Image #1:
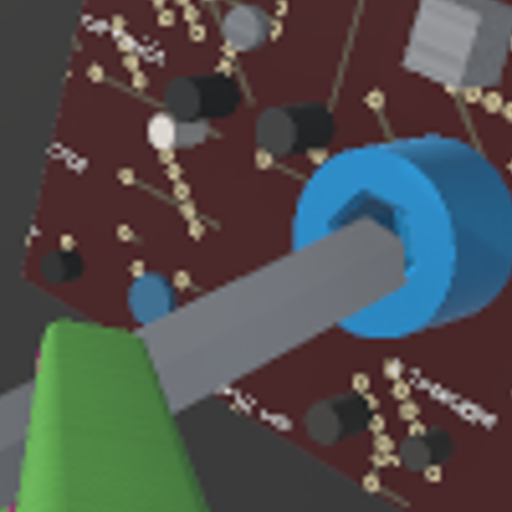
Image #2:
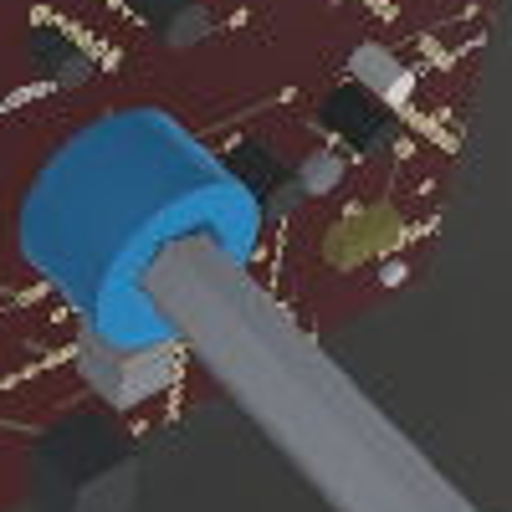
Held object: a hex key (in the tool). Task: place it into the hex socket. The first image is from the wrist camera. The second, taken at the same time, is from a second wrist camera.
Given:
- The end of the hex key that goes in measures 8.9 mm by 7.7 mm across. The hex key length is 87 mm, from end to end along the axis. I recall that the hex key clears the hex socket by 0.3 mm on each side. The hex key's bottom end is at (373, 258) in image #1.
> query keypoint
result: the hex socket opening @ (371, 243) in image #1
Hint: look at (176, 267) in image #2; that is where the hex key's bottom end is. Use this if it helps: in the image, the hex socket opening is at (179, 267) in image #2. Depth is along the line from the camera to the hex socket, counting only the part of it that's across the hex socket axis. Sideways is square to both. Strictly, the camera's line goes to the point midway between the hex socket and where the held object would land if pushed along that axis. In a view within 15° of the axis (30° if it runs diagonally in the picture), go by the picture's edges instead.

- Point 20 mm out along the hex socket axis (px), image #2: (319, 403)
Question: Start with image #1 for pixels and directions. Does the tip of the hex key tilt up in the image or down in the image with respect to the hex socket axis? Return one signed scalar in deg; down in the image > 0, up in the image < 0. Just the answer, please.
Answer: -8
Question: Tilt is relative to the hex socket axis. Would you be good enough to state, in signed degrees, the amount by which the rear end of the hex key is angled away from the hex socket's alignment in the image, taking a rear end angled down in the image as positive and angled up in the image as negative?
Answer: +8°
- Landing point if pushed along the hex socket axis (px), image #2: (172, 263)
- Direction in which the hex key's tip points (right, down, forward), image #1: [0.63, -0.27, 0.73]
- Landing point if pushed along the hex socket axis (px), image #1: (376, 257)
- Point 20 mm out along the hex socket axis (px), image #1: (246, 273)
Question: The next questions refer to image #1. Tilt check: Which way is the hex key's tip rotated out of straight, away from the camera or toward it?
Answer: The tip is rotated 2° away from the camera.
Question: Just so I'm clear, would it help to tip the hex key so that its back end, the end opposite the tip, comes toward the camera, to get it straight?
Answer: No
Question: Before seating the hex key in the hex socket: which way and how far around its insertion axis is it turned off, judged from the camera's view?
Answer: clockwise 10°
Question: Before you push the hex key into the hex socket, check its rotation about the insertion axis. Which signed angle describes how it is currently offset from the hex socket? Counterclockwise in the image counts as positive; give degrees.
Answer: -10°
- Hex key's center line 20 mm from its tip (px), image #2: (301, 400)
